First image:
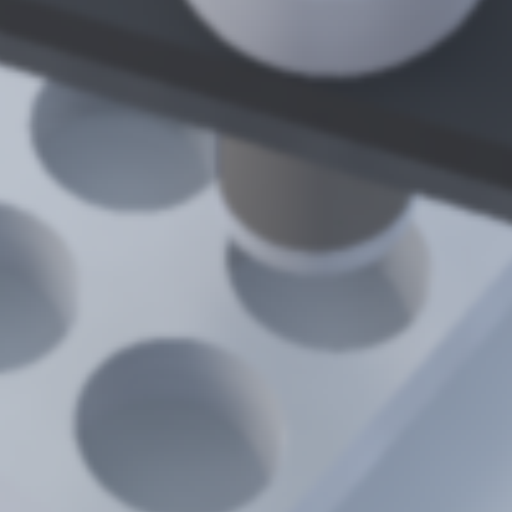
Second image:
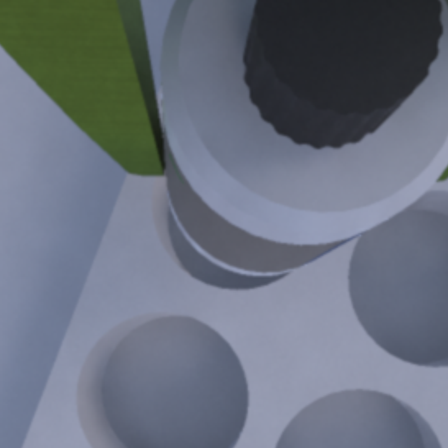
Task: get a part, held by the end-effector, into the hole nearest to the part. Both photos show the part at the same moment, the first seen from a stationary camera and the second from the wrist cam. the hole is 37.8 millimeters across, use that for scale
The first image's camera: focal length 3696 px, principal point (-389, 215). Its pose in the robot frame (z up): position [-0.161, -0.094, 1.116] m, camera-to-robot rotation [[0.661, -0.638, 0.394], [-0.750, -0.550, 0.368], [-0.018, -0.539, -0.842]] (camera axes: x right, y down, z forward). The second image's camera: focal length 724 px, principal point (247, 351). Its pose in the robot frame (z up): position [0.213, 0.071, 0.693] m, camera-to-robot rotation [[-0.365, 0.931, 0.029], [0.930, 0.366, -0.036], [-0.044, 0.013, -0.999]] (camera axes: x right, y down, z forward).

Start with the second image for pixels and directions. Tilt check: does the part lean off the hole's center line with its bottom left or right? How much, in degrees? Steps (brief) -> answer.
Bottom at (259, 183)
50 mm back along its center line: (307, 96)
If it were straight, that would be at (248, 93)
The difference has a component of 59.4 px right
At about 8.28 px/mm, that's 59.4 / 8.28 = 7.2 mm
Its top leans asin(7.2 / 50) = 8° that way, so its bottom points left
Answer: Left, 8°
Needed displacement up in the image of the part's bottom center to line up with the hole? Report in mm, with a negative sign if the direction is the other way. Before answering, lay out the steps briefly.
Bottom at (259, 183), hole at (238, 202)
Gap along the axis ≈ 18.6 mm
Pushed straight in, it lands at (262, 202)
Its miss has a component of 0.6 px down in the image
Scale that way ≈ 4.65 px/mm
Offset = 0.6 / 4.65 = 0.1 mm
Answer: 0.1
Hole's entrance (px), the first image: (328, 263)
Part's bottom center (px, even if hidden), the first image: (316, 200)
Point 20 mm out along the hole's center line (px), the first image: (345, 204)
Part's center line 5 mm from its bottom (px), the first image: (316, 184)
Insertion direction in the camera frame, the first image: [0.02, 0.54, 0.84]
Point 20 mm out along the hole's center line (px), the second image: (232, 181)
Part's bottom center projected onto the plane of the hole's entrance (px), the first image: (301, 255)
